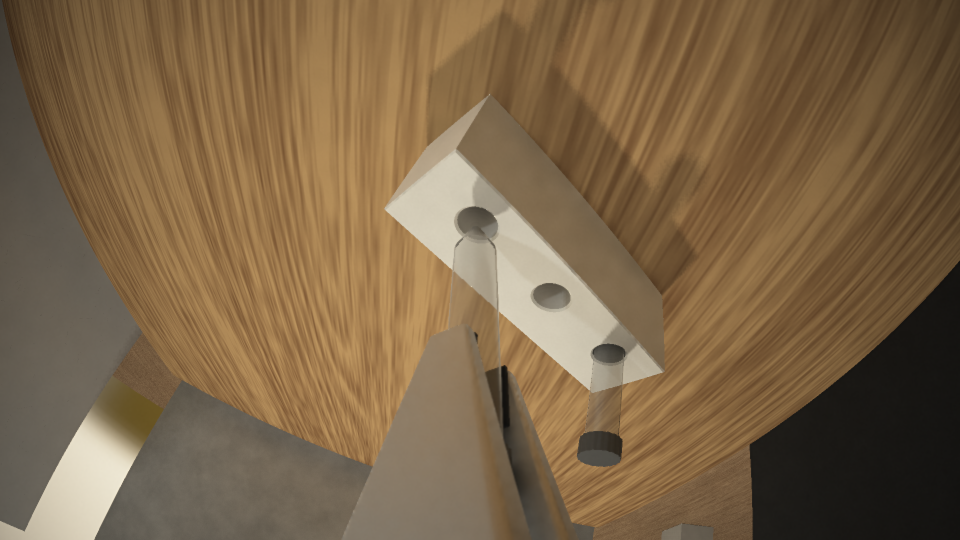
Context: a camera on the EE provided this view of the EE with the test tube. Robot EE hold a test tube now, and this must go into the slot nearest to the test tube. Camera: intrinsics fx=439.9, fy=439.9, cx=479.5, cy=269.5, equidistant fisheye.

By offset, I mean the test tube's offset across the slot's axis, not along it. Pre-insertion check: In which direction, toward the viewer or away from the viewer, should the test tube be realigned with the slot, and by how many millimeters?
Away from the viewer, 1.1 mm
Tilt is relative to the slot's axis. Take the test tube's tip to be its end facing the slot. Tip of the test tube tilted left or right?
Left
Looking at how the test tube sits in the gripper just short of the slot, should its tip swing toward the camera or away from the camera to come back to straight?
Its tip should swing 8° toward the camera.
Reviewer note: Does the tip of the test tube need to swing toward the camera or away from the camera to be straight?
The tip needs to swing 8° toward the camera.
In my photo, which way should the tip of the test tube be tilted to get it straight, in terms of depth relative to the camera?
Toward the camera
